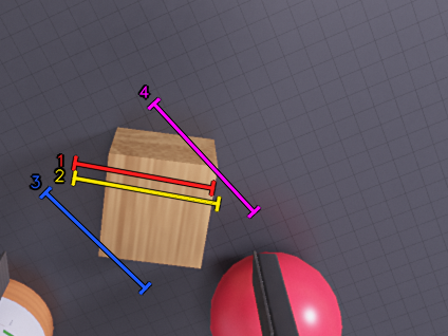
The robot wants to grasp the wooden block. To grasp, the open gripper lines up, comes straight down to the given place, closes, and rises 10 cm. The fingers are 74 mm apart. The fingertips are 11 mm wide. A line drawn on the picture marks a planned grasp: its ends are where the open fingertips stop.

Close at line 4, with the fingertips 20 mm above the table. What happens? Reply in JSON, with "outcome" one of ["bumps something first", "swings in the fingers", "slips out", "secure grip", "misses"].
{"outcome": "slips out"}
